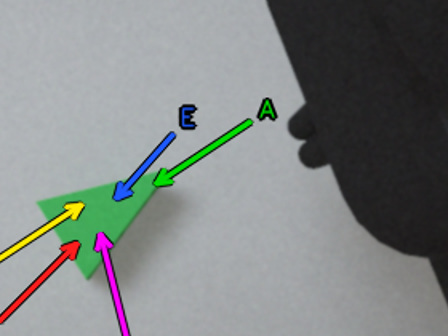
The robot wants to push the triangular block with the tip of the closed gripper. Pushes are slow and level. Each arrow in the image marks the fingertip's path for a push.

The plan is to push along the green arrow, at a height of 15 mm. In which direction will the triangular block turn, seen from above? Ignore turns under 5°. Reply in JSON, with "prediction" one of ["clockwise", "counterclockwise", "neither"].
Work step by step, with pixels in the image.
The push goes from (249, 122) to (156, 183).
In the image, it goes mostly left.
The center of mass is at (97, 221).
The push's line passes through the center of mass.
Pushing left, through the center of mass, slides it with almost no turn.
Answer: {"prediction": "neither"}
